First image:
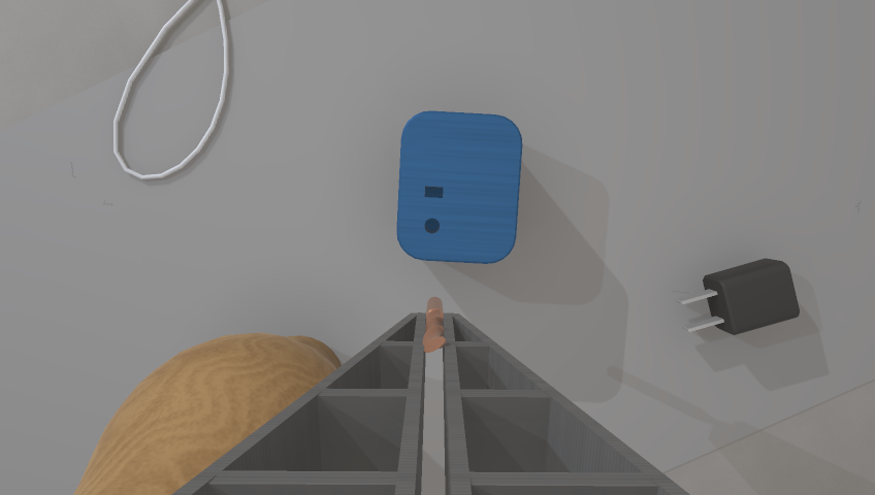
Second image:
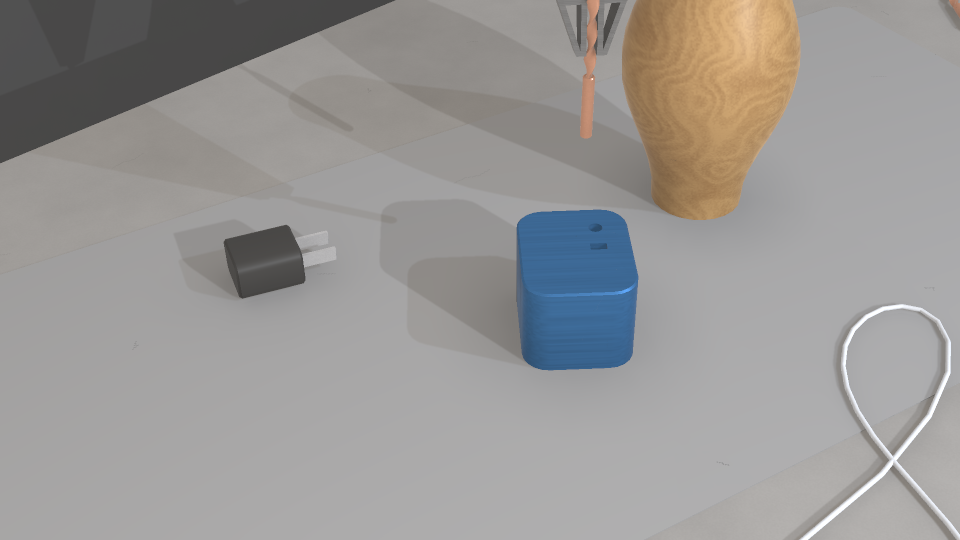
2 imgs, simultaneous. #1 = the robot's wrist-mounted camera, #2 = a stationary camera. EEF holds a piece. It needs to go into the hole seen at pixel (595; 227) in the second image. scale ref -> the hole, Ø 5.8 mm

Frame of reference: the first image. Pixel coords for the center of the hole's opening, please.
(432, 225)

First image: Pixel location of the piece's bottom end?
(434, 304)

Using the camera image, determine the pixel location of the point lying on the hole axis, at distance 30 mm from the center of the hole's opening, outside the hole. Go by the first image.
(431, 229)

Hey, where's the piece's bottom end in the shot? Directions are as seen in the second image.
(585, 135)

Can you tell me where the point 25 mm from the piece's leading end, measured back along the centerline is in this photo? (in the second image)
(588, 84)

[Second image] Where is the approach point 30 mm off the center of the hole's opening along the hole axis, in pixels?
(598, 166)

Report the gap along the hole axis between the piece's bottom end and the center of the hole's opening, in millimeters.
29.2

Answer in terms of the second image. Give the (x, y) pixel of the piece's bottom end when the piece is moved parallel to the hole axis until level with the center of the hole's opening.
(583, 194)

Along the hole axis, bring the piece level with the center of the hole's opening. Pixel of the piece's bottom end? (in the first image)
(434, 289)

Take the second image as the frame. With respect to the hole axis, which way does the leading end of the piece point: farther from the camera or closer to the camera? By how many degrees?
4° farther

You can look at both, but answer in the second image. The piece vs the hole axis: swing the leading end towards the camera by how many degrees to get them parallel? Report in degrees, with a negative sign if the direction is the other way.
4

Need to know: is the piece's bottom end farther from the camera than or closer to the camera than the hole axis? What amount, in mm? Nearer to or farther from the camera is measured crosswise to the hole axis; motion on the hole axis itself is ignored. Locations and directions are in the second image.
23.8 mm farther

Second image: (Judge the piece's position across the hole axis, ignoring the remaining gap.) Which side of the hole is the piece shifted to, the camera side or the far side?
The far side, 23.8 mm.

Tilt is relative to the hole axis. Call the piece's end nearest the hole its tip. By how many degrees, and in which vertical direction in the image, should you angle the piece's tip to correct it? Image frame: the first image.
4° up
